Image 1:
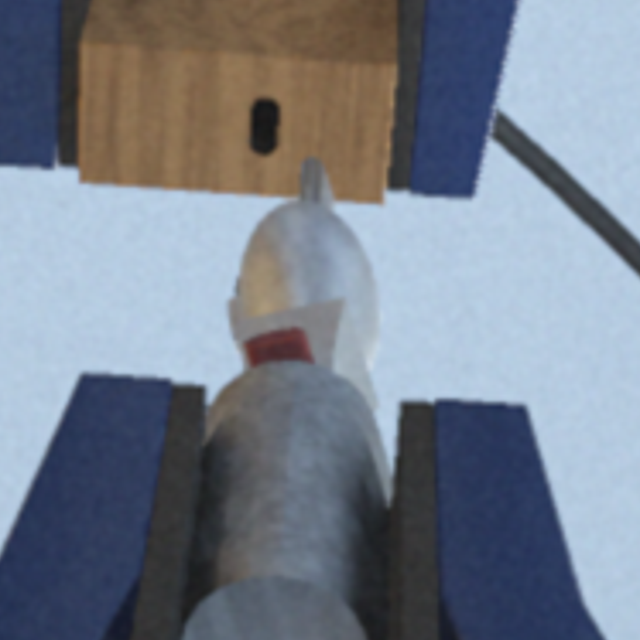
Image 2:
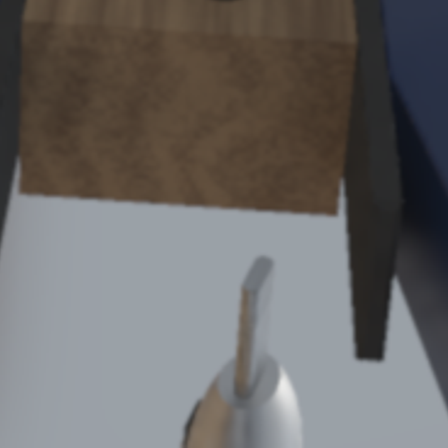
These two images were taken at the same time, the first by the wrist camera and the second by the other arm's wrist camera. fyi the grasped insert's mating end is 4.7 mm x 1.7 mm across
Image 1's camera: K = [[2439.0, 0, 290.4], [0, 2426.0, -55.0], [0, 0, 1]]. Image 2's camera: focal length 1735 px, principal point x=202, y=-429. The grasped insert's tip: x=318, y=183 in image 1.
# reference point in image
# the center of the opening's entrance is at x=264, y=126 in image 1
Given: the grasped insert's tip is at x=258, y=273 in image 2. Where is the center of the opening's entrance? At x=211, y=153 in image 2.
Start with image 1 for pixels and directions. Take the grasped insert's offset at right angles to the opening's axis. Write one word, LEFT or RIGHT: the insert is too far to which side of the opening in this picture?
RIGHT

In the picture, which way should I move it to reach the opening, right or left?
left

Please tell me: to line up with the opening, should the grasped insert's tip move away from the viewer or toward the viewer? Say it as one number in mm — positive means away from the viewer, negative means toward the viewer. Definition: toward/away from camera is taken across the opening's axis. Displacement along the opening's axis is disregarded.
2

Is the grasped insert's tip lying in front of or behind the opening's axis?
in front

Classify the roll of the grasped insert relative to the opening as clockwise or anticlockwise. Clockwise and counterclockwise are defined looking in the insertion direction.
anticlockwise

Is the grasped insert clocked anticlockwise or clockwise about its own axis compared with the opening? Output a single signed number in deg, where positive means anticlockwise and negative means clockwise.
19

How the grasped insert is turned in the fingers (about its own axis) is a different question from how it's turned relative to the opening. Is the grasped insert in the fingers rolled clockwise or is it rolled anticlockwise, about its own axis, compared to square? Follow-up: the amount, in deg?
19° anticlockwise

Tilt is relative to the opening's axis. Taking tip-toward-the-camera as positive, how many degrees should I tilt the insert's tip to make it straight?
5 degrees

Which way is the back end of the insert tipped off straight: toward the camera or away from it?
The back end is tipped toward the camera.
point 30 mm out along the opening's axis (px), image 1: x=239, y=352
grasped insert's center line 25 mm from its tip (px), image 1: x=305, y=356
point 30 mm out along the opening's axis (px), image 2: x=190, y=437
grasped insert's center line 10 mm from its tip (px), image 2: x=249, y=376
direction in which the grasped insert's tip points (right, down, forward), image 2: [0.06, -0.96, -0.27]
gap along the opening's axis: 10 mm
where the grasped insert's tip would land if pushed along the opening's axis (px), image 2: x=267, y=170
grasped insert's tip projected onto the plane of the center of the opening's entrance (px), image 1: x=322, y=114
